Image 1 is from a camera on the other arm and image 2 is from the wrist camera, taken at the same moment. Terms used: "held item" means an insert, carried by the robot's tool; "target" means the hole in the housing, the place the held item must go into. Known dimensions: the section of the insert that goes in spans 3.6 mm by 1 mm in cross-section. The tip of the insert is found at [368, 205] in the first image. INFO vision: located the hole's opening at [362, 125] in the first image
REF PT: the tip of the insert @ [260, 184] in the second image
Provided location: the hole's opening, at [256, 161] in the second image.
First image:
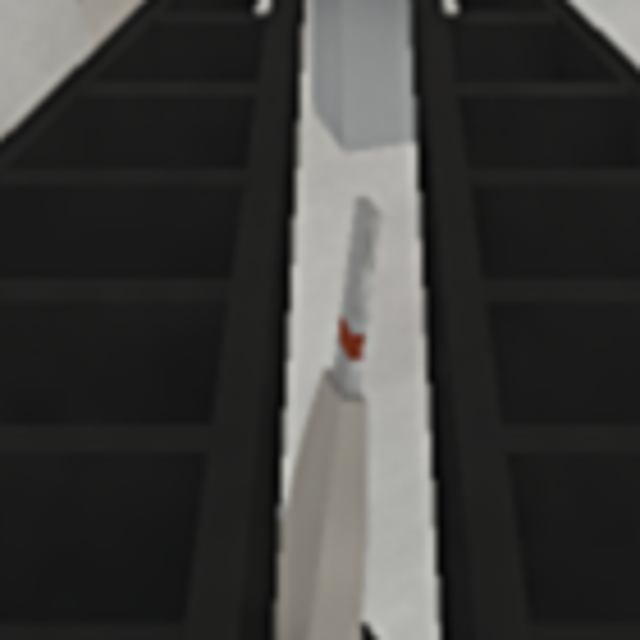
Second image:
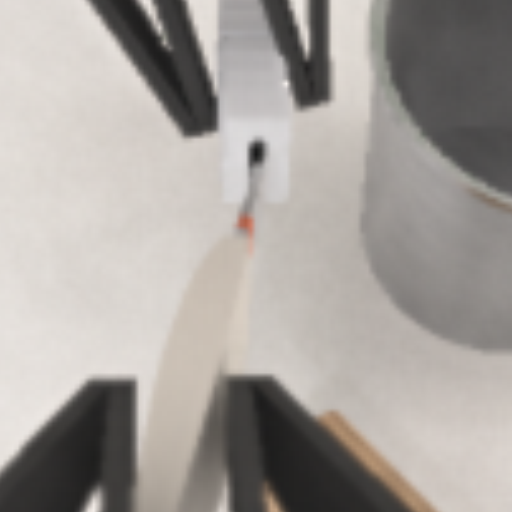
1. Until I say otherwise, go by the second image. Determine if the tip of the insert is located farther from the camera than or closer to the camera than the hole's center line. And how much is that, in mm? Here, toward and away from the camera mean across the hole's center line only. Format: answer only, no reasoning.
1.1 mm closer

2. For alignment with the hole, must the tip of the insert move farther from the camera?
yes

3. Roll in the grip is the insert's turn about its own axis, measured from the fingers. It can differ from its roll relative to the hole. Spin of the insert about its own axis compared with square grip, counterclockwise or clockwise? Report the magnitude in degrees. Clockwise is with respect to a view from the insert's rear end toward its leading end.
Hard to tell from this view: probably between 6 degrees clockwise and 24 degrees counterclockwise. A closer look or another angle would help.

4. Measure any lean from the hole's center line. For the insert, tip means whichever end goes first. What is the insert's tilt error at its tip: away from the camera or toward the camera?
The tip is off by 4° away from the camera.

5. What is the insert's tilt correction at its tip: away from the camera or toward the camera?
The tip needs 4° toward the camera.

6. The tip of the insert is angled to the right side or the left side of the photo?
It is angled to the right side.

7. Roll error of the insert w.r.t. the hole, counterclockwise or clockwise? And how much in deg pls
Can't tell exactly from this view: probably between 8 degrees clockwise and 22 degrees counterclockwise. I'd look again from closer, or from another side.

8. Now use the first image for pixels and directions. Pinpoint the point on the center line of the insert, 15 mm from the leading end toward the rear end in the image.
[340, 414]

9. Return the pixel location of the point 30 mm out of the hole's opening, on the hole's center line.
[369, 520]

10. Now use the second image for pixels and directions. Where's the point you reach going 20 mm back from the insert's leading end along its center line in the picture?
[222, 317]

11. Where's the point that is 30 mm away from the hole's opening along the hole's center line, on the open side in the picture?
[275, 386]

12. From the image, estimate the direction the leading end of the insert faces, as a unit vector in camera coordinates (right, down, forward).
[0.18, -0.38, 0.91]

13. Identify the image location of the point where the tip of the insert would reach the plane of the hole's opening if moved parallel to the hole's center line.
[257, 149]

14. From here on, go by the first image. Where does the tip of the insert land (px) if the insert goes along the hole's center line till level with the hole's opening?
[367, 132]

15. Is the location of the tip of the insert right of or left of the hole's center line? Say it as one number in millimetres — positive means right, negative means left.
+0.3
